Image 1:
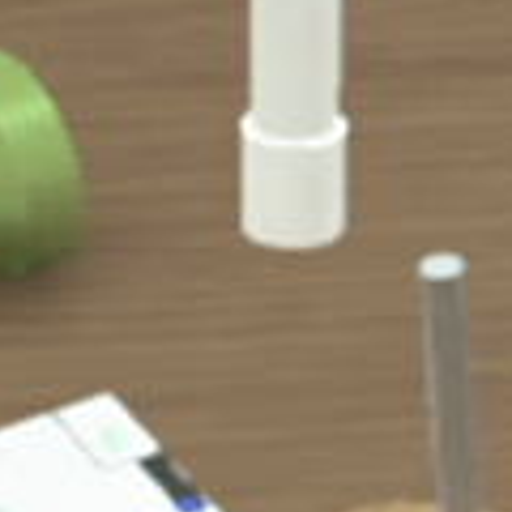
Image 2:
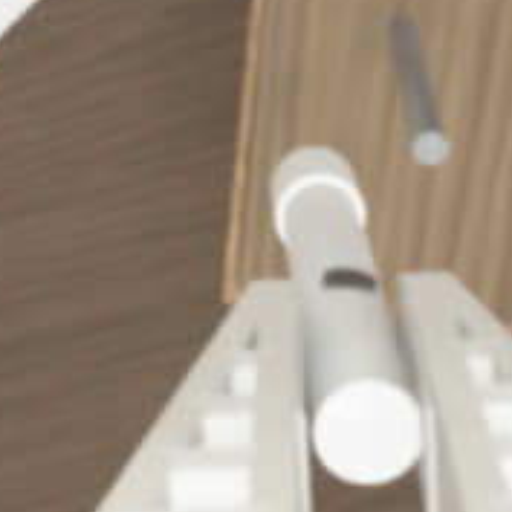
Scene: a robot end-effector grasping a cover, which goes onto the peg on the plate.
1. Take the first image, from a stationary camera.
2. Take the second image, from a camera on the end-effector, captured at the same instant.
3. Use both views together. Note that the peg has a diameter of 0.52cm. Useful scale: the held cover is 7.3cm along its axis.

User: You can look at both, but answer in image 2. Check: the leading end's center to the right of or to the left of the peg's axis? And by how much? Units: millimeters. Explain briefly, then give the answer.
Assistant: Leading end at [313, 186], peg at [430, 148]
Gap along the axis ≈ 5.6 mm
Pushed straight on, it lands at [312, 169]
Its miss has a component of 120.0 px to the left
Scale that way ≈ 6.92 px/mm
Offset = 120.0 / 6.92 = 17.3 mm
=> left, 17.3 mm
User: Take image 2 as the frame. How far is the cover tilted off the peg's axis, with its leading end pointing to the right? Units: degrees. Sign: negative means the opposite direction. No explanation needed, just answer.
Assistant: -4
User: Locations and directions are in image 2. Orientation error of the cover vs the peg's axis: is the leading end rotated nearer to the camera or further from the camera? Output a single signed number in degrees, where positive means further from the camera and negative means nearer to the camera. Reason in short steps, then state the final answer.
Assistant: Leading end at [313, 186]
50 mm back along its center line: [346, 331]
If it were straight, that would be at [321, 385]
The difference has a component of 48.4 px nearer to the camera
At about 8.1 px/mm, that's 48.4 / 8.1 = 6.0 mm
Its rear end leans asin(6.0 / 50) = 7° that way, so its leading end points further from the camera
=> 7
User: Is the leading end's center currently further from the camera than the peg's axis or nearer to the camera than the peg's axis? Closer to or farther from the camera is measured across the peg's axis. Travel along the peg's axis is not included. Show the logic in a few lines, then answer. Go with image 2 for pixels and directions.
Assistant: Image 2: leading end at [313, 186], peg at [430, 148]
Image 1: leading end at [292, 228], peg at [441, 266]
Let g be the gap along the axis, d the offset away from image 2's camera, and s the offset to the right in image 2
s ≈ -17.4 mm
In image 2 it looks 1.6 mm out along the axis: 0.42 g + 0.91 d + 0.09 s = 1.6
In image 1 it looks 5.7 mm out along the axis: 0.84 g - 0.53 d - 0.08 s = 5.7
Solving: g = 5.7 mm, d = 0.9 mm
=> further
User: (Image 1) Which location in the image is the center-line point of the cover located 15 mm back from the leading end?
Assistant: [294, 113]
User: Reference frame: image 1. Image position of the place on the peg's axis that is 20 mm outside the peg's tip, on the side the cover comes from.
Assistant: [432, 124]
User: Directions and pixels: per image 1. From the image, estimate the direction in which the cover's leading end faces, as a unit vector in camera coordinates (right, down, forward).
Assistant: [-0.11, 0.89, 0.44]
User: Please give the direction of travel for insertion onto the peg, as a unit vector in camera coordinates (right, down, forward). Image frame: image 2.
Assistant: [0.04, -0.32, 0.95]
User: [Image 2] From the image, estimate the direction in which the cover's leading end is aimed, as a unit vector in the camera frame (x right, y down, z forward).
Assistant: [-0.01, -0.19, 0.98]
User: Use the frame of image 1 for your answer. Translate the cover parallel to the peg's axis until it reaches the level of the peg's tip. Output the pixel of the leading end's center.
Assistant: [296, 267]
